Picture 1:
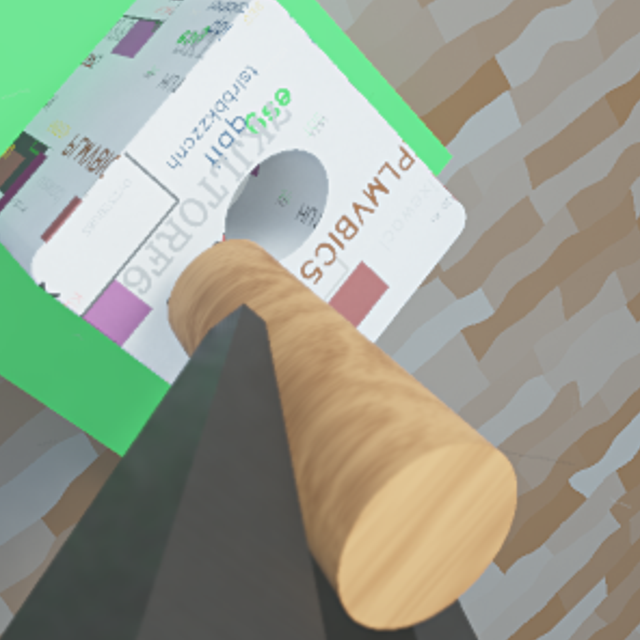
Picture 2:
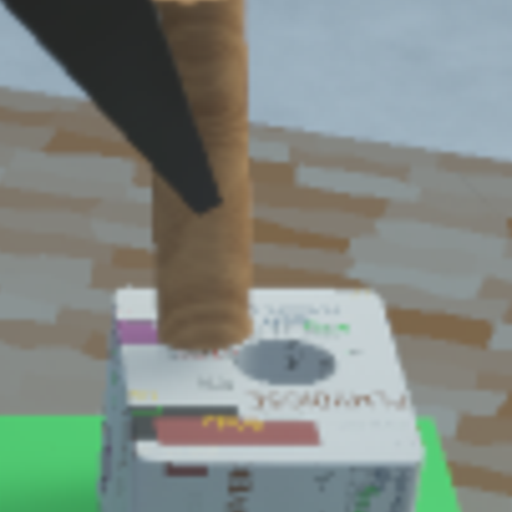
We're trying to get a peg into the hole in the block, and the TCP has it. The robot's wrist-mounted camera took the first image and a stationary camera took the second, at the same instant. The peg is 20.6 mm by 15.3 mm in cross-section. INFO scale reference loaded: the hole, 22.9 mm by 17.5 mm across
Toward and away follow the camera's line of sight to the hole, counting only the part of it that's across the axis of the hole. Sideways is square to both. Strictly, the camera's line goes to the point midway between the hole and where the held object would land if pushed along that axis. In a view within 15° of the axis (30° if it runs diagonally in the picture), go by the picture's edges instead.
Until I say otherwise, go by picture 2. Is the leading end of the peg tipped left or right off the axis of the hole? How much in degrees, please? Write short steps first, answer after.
Leading end at (204,334)
50 mm back along its center line: (198,122)
If it were straight, that would be at (226,135)
The difference has a component of 29.4 px left
At about 4.87 px/mm, that's 29.4 / 4.87 = 6.0 mm
Its tail end leans asin(6.0 / 50) = 7° that way, so its leading end points right
=> right, 7 degrees
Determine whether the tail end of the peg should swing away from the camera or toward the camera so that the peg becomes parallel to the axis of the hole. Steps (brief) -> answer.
If it were straight, the peg would be seen about 55° from end-on
It's seen about 61° from end-on
Its tail end leans 61 - 55 = 6° away from the camera, so its leading end points toward the camera
=> toward
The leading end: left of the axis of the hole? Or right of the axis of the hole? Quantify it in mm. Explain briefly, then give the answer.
Leading end at (204,334), hole at (285,362)
Gap along the axis ≈ 6.1 mm
Pushed straight in, it lands at (202,357)
Its miss has a component of 83.1 px left
Scale that way ≈ 4.64 px/mm
Offset = 83.1 / 4.64 = 17.9 mm
=> left, 17.9 mm
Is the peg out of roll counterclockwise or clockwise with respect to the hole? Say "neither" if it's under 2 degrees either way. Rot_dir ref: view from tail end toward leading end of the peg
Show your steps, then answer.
Across its leading end, its midline runs from (157,338) to (251,330)
Matched to the hole, that would run from (157,338) to (251,330)
So it's rolled about 0°
=> neither
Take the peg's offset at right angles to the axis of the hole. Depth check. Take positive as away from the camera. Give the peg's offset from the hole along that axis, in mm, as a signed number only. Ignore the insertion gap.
-2.0
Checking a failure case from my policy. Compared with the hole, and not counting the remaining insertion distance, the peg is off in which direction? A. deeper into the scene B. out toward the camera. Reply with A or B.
B
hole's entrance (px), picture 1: (277,208)
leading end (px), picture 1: (220,293)
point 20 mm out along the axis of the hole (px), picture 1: (334,234)
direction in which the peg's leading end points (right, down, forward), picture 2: [0.04, 0.89, 0.45]
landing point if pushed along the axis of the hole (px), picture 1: (206,283)
